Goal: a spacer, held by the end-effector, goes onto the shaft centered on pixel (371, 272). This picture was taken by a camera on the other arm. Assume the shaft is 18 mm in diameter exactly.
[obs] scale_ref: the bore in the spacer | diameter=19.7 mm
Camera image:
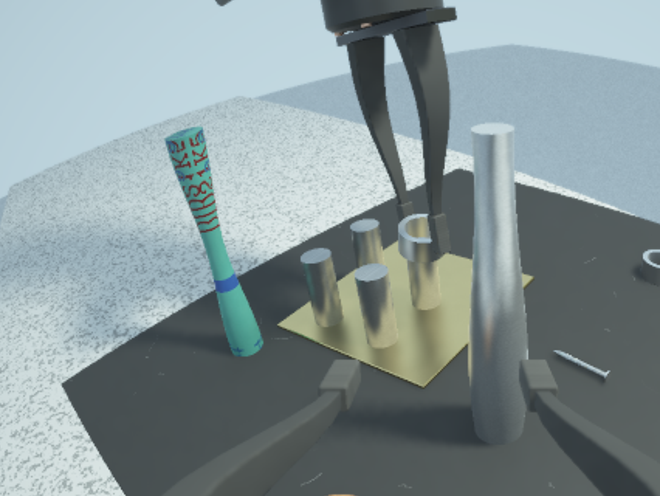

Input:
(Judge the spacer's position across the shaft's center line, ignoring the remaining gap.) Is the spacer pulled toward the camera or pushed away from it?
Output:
pushed
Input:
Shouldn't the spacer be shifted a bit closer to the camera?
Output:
Yes
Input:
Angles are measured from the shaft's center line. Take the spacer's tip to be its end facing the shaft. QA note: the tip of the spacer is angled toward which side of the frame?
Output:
Left
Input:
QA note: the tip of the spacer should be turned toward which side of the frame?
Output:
Right
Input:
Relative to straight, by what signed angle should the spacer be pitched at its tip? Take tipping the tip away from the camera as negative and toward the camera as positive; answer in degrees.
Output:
+11°
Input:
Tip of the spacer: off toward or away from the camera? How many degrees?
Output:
Away, 11°
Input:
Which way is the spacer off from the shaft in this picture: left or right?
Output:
right
